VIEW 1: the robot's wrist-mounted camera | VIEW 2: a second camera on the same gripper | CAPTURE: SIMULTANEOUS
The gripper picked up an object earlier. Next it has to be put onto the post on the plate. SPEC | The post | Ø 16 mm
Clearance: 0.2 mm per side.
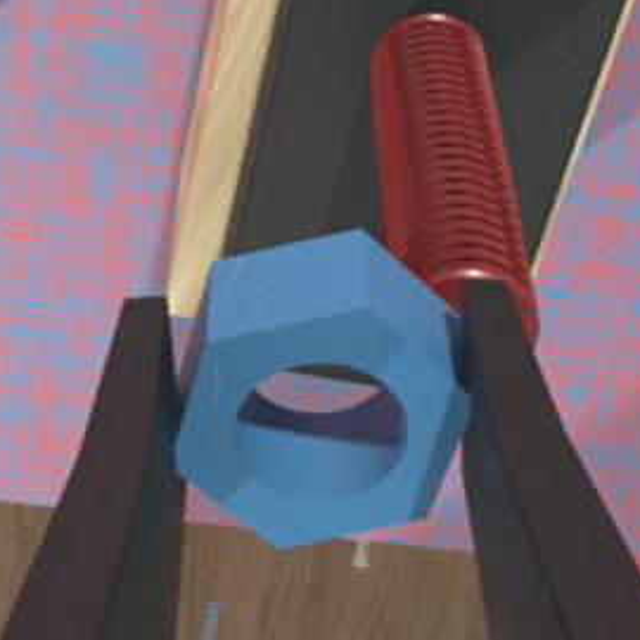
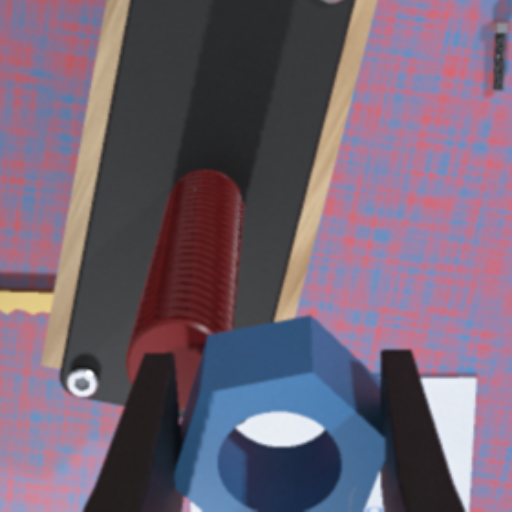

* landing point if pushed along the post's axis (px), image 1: (317, 319)
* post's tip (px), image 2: (177, 367)
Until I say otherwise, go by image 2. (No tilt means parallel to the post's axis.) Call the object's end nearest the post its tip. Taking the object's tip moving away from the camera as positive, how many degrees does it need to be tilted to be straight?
2°
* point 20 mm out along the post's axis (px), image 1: (484, 463)
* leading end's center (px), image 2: (280, 399)
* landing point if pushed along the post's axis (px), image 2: (280, 379)
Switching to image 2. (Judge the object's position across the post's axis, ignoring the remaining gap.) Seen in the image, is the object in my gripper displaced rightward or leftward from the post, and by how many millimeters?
Rightward, 15.5 mm
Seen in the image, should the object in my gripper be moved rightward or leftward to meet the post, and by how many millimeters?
Leftward, 15.5 mm
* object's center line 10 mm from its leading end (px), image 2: (279, 446)
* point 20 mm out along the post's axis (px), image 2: (161, 455)
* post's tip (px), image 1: (466, 333)
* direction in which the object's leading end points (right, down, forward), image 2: [0.03, -0.31, 0.95]
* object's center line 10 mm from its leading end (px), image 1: (320, 410)
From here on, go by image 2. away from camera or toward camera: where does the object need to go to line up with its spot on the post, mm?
toward camera, 0.7 mm
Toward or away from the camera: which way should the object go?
Toward the camera
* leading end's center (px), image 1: (318, 348)
